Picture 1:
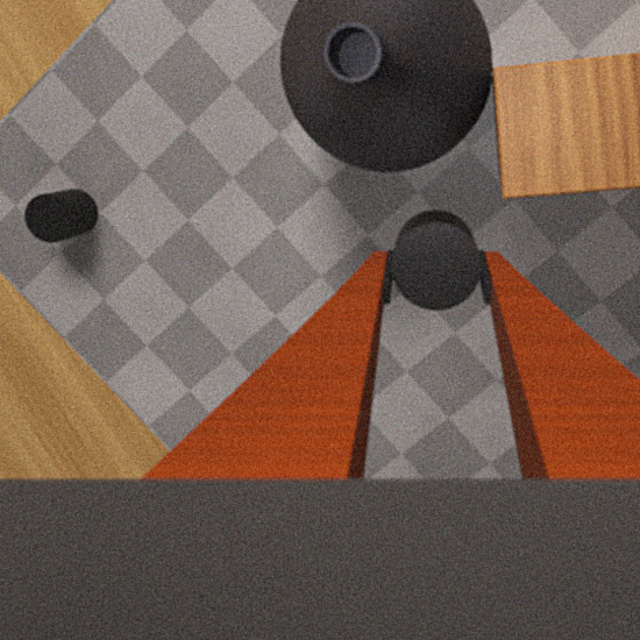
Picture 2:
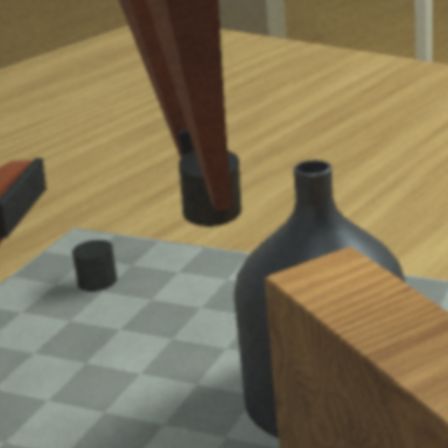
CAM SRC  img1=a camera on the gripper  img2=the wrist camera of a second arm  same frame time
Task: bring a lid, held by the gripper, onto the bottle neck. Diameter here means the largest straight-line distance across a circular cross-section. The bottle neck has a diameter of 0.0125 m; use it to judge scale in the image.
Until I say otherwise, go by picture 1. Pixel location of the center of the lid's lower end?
(435, 249)

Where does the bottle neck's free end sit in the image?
(352, 52)

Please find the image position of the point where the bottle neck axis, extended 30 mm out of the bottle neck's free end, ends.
(314, 37)

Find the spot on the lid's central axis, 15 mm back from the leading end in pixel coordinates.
(436, 265)

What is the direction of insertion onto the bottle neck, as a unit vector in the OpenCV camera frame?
[0.10, -0.19, 0.98]

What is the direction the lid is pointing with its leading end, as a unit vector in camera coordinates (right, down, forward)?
[0.00, -0.19, 0.98]

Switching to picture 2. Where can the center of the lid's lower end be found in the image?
(212, 212)

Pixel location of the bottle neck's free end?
(312, 167)

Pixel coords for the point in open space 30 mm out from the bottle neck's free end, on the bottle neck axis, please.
(306, 78)

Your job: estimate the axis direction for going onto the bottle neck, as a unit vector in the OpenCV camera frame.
[0.03, 0.93, 0.38]

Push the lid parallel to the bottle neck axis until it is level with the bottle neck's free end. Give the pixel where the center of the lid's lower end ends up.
(213, 219)

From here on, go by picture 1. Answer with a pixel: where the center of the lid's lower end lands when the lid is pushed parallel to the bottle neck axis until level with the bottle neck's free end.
(436, 246)

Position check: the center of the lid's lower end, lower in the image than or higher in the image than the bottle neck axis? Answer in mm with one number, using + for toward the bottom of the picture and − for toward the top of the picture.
40.7

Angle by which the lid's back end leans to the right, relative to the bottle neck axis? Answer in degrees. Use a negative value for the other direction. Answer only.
6

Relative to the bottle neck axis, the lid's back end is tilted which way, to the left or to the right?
right

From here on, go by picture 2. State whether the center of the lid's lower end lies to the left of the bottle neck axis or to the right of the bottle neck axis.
left

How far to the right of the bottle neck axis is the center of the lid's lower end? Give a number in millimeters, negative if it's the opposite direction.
-31.2
